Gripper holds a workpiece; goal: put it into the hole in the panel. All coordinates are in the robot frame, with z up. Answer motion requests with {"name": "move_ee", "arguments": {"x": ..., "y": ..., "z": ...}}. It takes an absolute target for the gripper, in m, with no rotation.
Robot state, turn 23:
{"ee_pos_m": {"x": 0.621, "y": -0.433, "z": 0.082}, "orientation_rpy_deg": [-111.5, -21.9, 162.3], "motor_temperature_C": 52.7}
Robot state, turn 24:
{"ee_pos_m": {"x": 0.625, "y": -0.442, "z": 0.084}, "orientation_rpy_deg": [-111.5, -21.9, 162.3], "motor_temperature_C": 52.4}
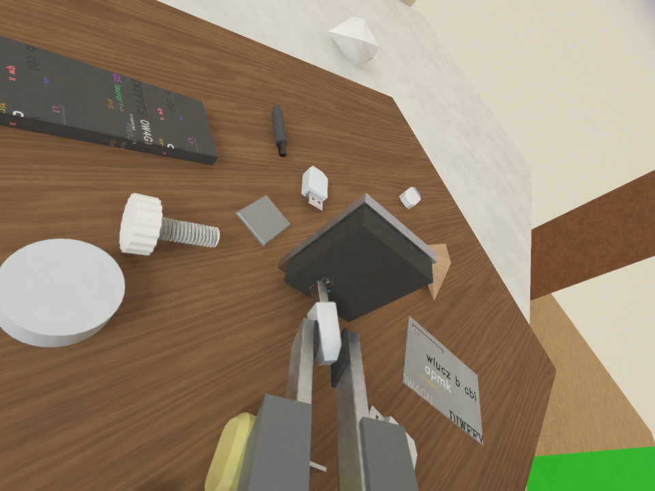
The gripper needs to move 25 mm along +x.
{"name": "move_ee", "arguments": {"x": 0.650, "y": -0.442, "z": 0.084}}
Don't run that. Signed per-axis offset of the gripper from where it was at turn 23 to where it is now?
{"x": 0.004, "y": -0.009, "z": 0.002}
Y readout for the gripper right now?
-0.442
